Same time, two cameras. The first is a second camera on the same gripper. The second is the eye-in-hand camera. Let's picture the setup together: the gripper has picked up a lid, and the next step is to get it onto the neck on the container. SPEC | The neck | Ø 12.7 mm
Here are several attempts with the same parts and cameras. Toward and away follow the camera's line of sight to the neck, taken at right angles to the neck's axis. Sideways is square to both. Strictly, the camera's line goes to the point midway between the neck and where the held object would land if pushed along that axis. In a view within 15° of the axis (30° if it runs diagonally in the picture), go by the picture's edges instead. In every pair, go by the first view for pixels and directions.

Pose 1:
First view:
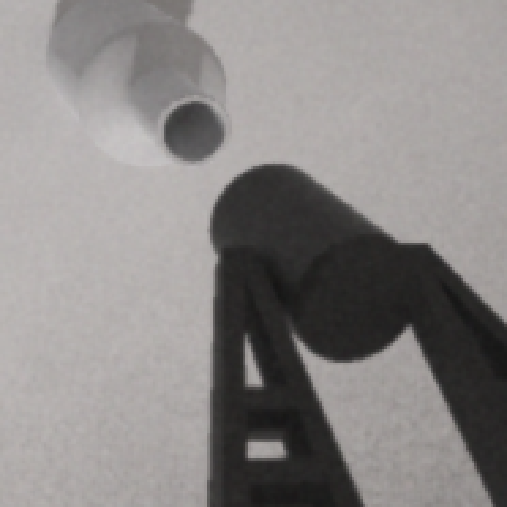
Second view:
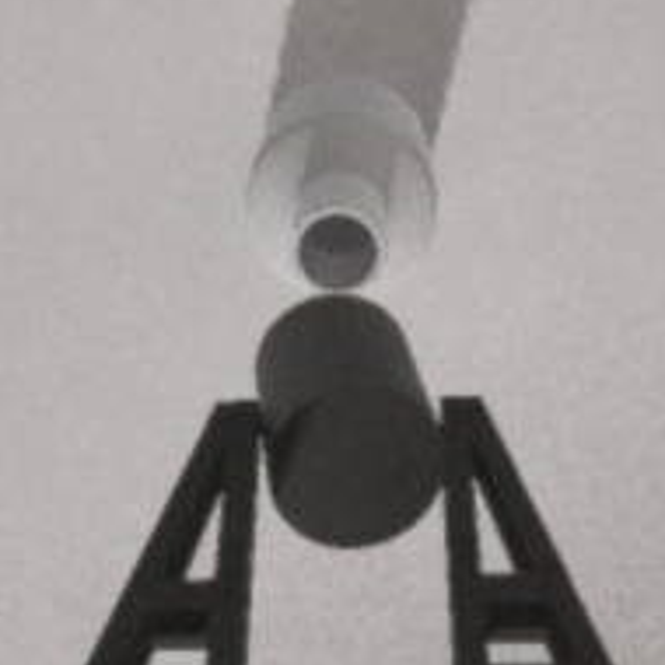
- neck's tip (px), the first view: (194, 131)

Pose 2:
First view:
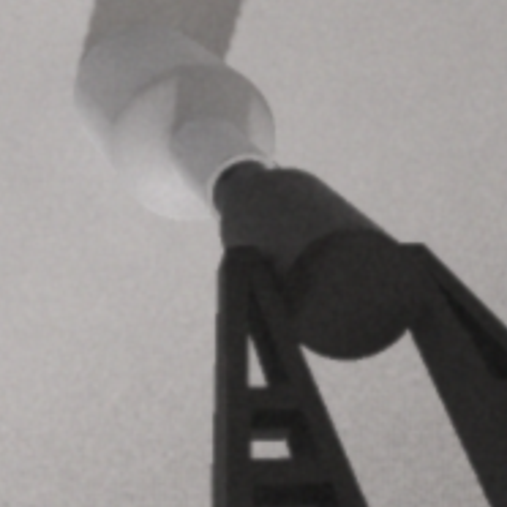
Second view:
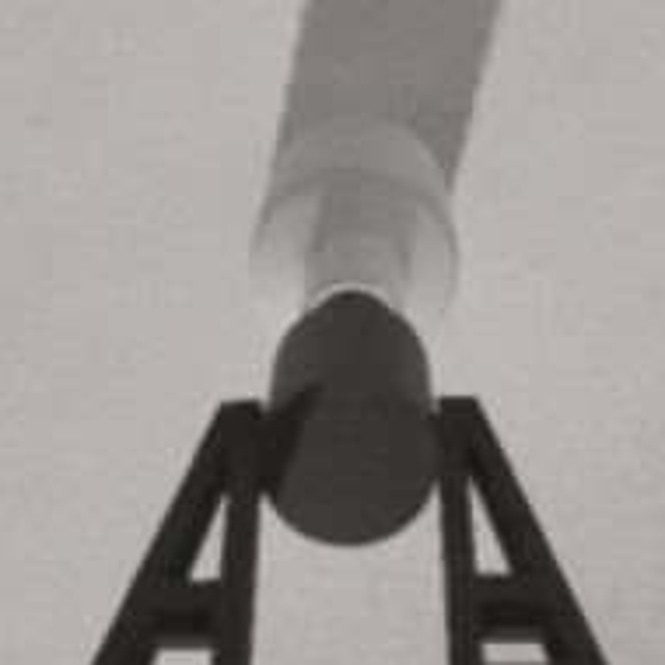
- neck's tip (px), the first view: (246, 193)

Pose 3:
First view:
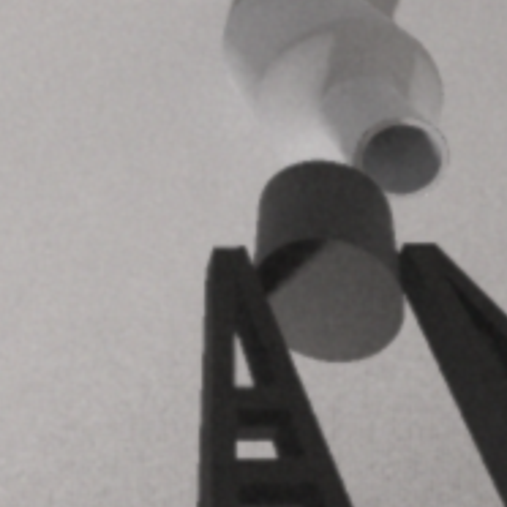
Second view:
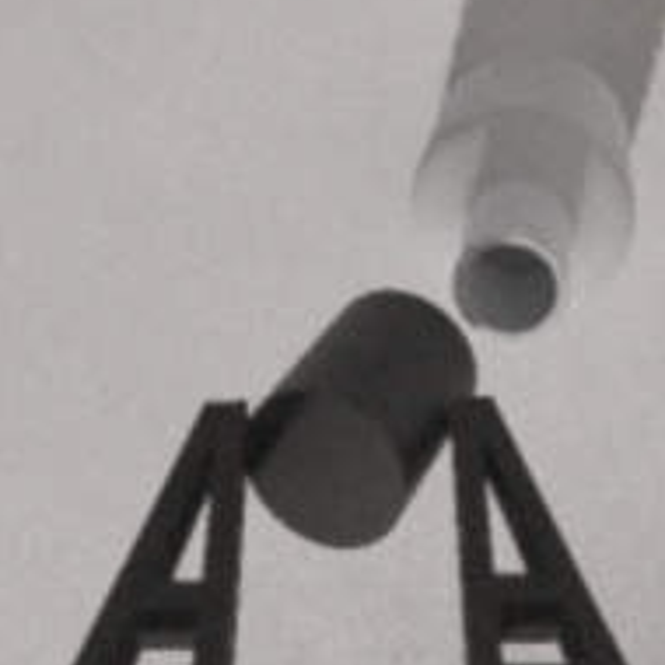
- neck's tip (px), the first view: (401, 159)

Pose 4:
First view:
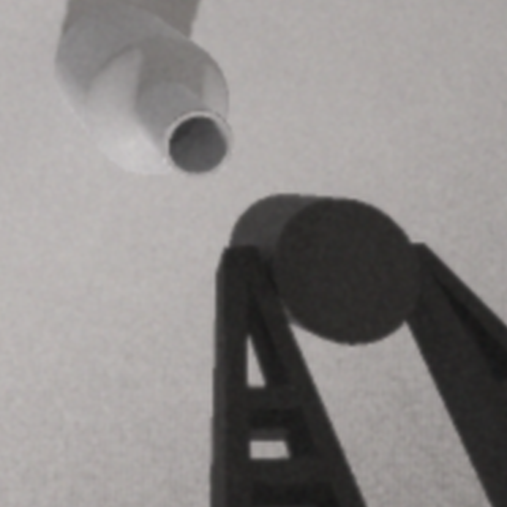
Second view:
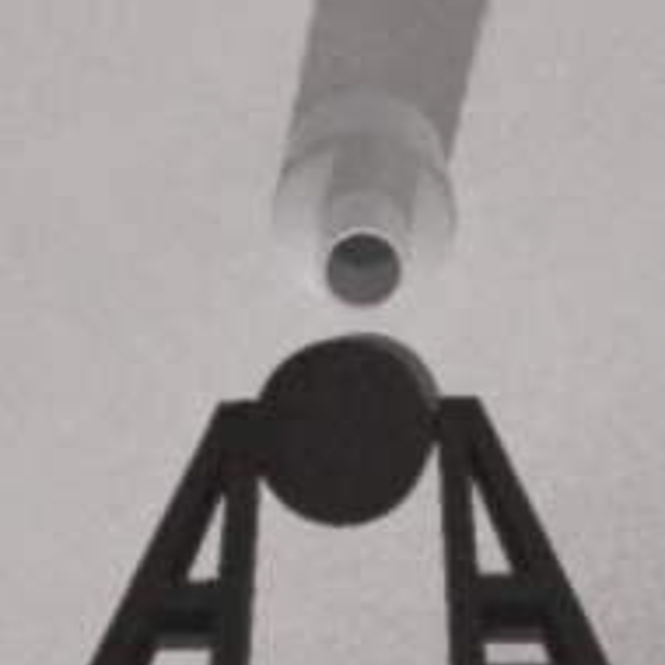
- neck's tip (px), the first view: (198, 145)

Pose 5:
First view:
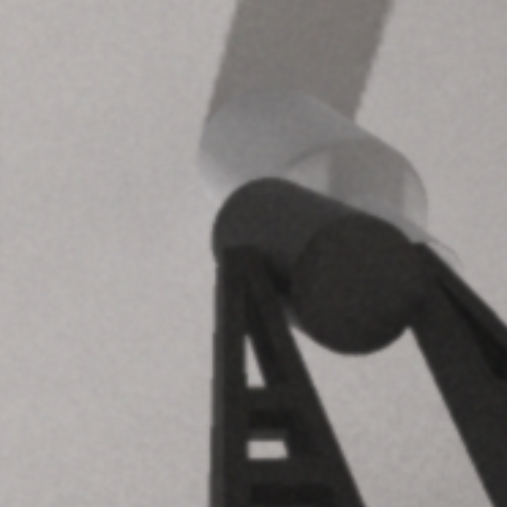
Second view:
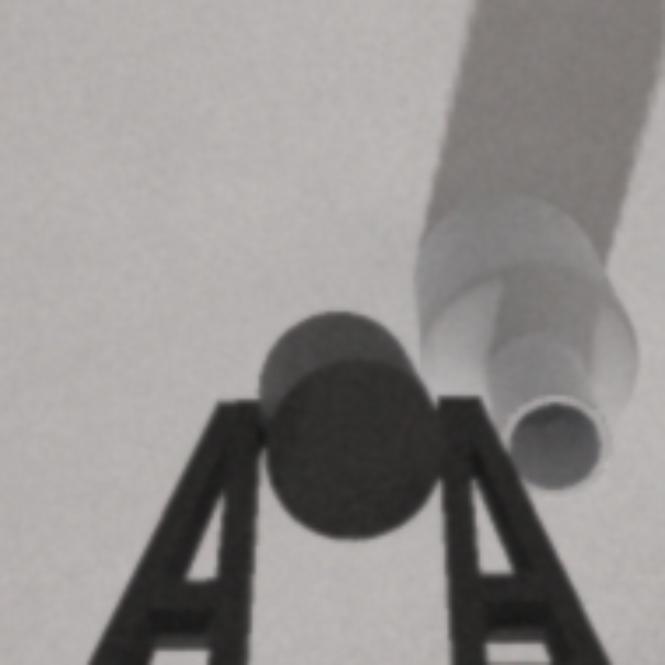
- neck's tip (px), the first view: (421, 282)
